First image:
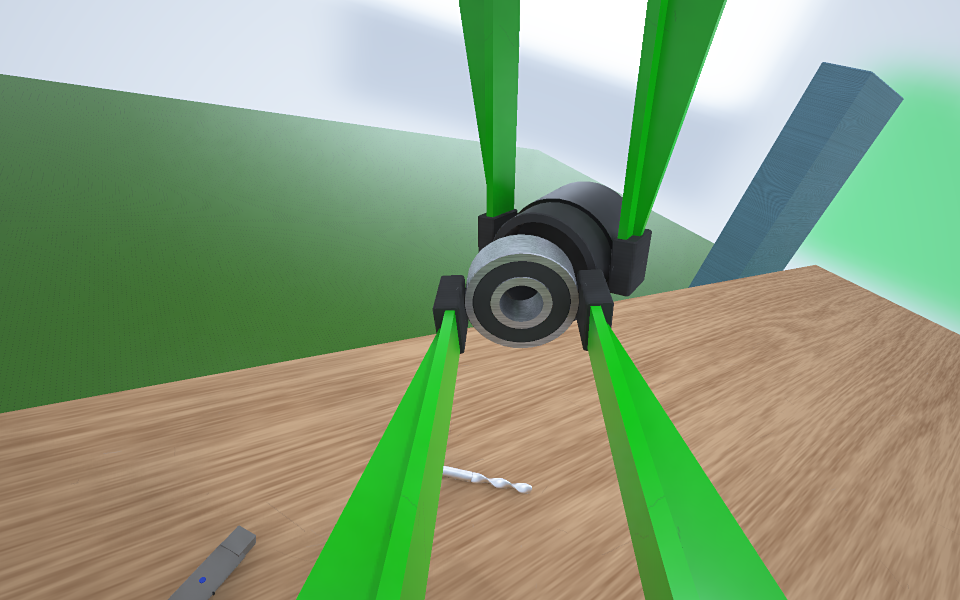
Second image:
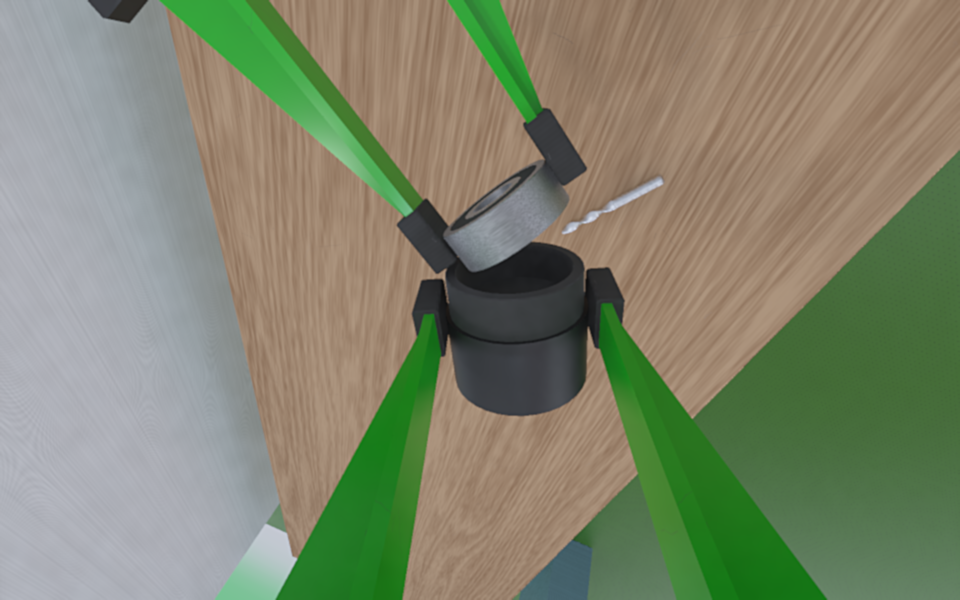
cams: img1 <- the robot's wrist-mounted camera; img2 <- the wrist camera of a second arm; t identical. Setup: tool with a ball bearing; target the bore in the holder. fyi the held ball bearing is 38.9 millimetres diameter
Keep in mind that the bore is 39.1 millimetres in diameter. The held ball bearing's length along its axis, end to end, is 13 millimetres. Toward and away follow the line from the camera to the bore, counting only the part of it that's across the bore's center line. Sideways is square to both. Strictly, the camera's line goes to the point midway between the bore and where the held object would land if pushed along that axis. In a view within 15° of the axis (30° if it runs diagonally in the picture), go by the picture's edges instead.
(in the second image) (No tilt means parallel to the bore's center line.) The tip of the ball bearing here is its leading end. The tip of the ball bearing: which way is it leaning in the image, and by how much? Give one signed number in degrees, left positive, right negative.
-32°
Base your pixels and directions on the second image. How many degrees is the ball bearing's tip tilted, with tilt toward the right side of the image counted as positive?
32°
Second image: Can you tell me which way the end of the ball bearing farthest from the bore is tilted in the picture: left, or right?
Left
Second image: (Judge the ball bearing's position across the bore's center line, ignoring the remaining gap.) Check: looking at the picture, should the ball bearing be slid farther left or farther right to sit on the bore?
Farther left
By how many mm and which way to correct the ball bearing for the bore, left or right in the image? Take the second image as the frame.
2 mm left
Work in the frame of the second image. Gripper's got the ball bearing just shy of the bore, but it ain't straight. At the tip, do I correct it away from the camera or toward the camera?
Away
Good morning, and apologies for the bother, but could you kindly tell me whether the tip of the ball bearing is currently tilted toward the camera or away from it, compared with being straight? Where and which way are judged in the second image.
Toward
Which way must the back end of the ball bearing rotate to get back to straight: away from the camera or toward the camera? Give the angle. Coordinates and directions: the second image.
Toward the camera, 5°
